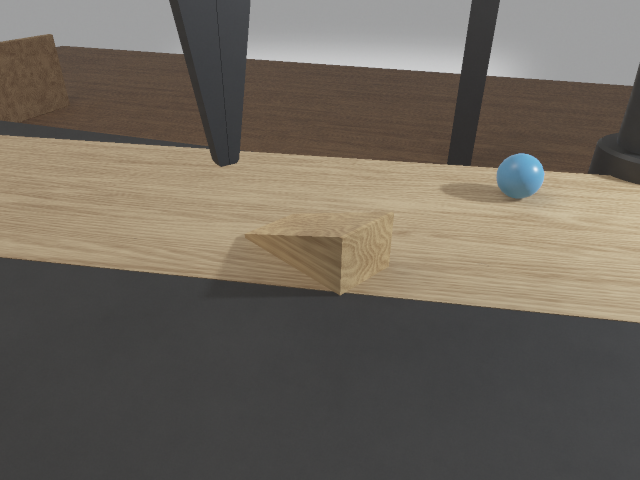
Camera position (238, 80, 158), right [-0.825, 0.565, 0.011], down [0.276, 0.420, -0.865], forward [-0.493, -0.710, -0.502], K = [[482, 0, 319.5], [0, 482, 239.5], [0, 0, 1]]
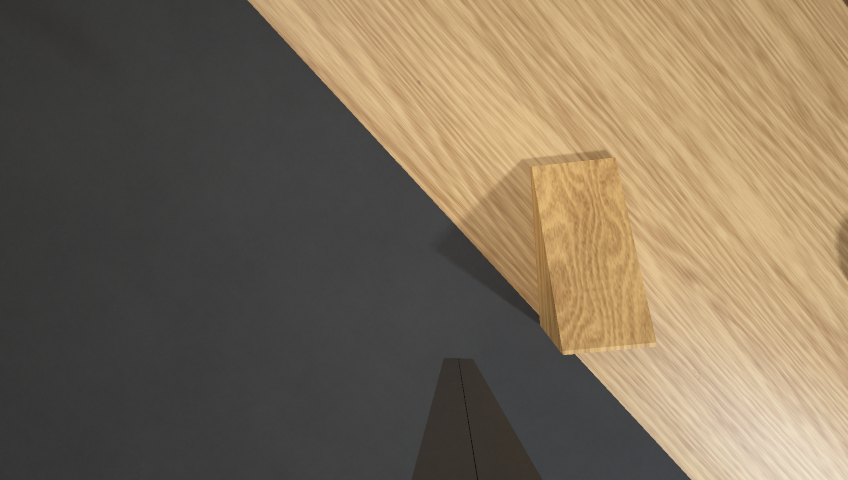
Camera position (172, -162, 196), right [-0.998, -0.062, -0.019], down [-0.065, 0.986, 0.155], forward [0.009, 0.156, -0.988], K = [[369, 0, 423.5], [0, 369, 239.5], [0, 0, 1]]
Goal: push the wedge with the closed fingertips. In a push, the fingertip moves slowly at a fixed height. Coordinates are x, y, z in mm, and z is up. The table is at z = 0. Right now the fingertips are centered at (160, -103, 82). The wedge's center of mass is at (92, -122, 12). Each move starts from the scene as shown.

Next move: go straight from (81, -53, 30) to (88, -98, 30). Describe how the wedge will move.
It slides along with almost no turn.

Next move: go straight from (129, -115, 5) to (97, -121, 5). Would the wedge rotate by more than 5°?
No.

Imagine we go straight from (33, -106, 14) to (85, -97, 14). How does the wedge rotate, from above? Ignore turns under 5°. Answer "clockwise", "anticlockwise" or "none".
clockwise

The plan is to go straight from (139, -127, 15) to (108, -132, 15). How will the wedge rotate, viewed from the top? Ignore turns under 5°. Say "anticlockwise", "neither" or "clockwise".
clockwise

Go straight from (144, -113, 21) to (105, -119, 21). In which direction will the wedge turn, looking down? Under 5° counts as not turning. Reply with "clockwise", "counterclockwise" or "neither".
neither

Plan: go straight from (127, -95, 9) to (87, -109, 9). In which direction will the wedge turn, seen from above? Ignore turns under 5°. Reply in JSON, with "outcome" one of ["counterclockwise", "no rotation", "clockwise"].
{"outcome": "counterclockwise"}

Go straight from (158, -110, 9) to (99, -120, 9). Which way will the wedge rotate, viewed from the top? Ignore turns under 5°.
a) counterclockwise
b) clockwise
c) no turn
c

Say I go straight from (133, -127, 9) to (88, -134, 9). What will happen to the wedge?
It slides, and turns clockwise by about 35° (seen from above).

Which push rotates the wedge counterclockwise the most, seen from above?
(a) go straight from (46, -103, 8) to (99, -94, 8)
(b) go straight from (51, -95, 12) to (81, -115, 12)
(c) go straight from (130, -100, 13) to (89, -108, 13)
(c)
